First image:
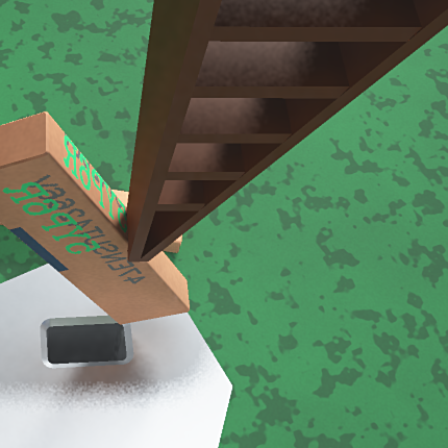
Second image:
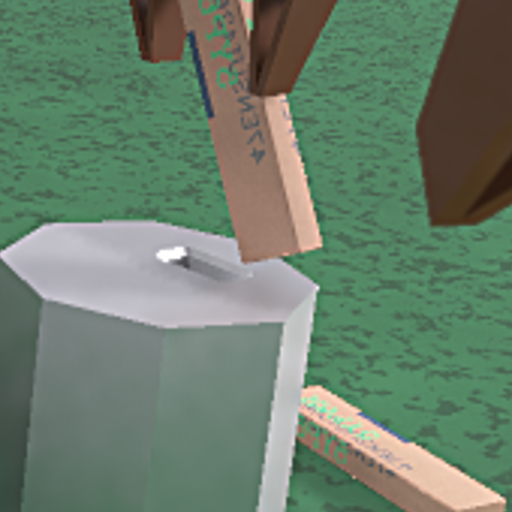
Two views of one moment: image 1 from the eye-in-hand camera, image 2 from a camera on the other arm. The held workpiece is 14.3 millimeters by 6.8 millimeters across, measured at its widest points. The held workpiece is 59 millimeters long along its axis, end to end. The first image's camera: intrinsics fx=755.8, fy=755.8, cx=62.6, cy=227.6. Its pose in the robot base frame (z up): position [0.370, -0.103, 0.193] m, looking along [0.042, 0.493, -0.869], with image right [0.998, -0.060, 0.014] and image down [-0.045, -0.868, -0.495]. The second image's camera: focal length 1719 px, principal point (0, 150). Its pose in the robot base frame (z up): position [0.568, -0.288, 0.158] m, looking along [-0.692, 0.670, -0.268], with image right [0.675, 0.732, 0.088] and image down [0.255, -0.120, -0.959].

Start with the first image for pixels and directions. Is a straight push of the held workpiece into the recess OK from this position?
Not yet. Tilt the held workpiece's top 25° right and 8° away from the camera, pivoting on its tip. Roll it 3° counterclockwise, as seen from its top. Move the held workpiece 10.9 mm left and 8.7 mm towards the camera. Then push it straight in.
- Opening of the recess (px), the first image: (86, 341)
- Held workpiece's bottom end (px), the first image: (152, 302)
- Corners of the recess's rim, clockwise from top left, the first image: (46, 324), (123, 320), (127, 358), (48, 362)
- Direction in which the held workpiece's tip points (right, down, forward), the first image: [0.43, 0.42, 0.80]
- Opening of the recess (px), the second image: (205, 264)
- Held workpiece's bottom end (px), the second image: (281, 256)
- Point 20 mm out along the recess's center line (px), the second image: (218, 160)
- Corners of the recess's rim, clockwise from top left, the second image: (161, 255), (188, 248), (250, 273), (223, 280)
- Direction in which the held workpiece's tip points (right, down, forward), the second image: [0.22, 0.97, -0.07]
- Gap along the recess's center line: 4.7 mm
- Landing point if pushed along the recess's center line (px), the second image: (278, 280)
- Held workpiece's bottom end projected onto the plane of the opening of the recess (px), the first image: (149, 312)
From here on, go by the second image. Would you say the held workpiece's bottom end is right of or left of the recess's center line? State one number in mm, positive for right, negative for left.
13.5
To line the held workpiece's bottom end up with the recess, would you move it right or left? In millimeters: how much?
Left, 13.5 mm
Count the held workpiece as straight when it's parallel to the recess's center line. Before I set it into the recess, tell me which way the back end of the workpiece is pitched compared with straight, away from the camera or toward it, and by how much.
Away from the camera by 17°
